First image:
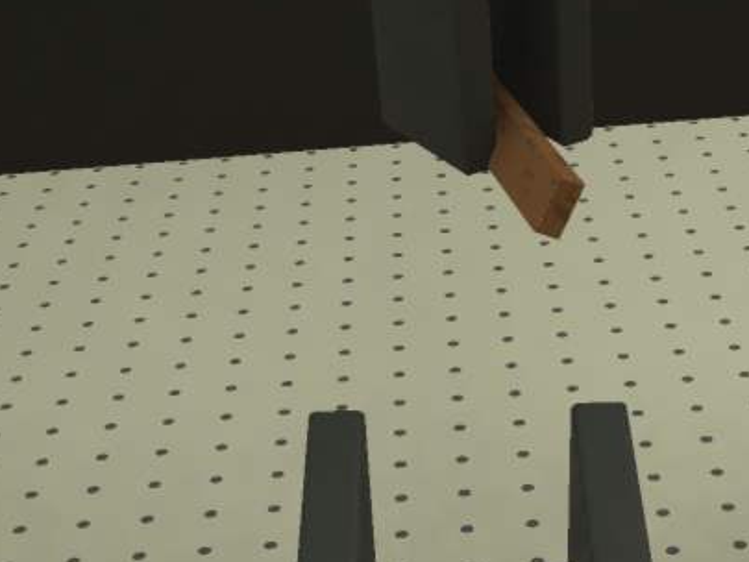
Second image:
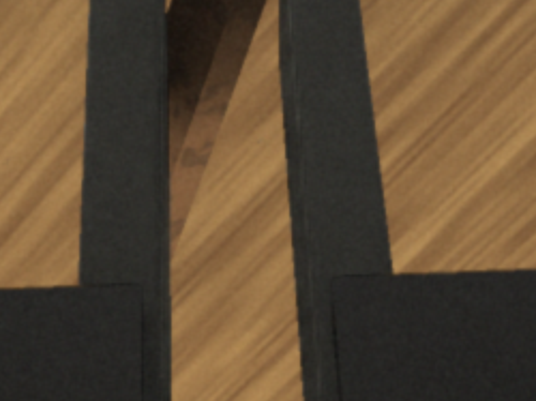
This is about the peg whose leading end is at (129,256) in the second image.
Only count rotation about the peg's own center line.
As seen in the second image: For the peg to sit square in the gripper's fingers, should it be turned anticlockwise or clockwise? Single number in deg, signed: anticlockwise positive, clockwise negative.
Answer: -28
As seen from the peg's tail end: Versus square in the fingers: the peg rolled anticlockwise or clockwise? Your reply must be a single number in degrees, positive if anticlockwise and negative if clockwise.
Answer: +28
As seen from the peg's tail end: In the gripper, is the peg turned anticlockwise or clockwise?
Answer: Anticlockwise
